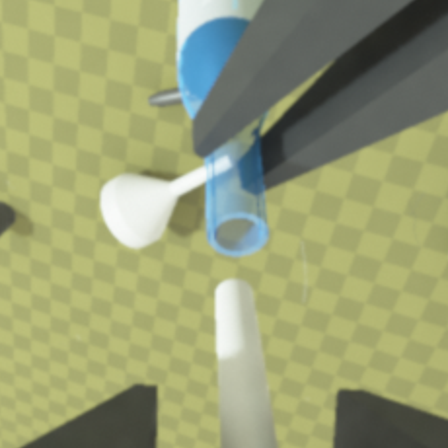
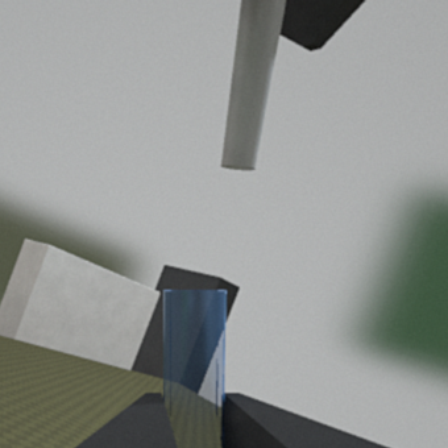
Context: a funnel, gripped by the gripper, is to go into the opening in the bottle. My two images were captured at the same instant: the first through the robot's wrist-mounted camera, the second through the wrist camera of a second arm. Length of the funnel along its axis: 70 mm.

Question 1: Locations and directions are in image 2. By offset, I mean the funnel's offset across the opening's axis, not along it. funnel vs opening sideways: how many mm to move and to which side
8 mm, left

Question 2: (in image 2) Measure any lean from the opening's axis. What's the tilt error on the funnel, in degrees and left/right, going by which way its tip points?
7.4° left

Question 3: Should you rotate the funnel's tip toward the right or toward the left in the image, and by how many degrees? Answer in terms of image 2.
Toward the right, 7.4°

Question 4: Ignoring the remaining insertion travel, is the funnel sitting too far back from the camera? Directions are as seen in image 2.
No.

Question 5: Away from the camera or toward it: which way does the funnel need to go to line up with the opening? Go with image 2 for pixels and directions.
away

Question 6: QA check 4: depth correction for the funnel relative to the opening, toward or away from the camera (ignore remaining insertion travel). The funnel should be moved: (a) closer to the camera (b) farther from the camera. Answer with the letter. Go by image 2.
b

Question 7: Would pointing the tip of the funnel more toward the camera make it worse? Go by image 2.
No
